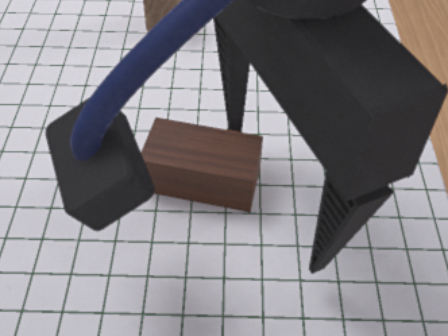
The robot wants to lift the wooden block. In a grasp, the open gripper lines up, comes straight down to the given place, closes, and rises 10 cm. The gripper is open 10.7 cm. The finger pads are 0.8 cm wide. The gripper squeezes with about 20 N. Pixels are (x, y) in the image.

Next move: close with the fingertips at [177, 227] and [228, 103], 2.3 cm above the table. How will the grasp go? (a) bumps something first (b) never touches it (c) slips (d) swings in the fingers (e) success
e
